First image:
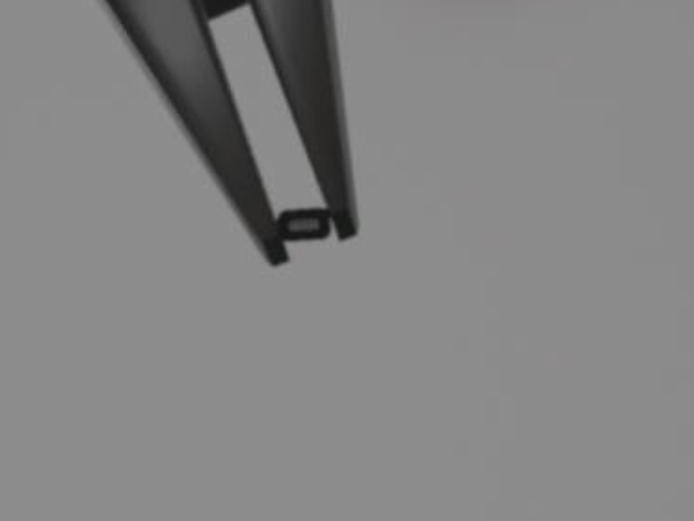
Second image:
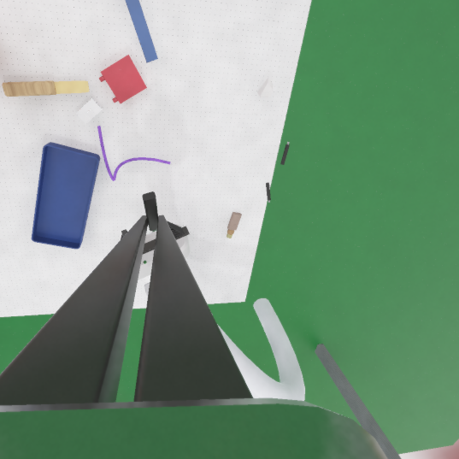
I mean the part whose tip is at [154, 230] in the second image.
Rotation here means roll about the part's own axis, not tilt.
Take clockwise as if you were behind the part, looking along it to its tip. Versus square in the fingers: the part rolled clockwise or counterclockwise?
counterclockwise
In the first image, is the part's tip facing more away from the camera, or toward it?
toward
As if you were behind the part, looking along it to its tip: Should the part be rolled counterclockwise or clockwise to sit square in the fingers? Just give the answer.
clockwise
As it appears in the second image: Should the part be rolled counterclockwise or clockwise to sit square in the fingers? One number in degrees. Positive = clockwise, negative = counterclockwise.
17
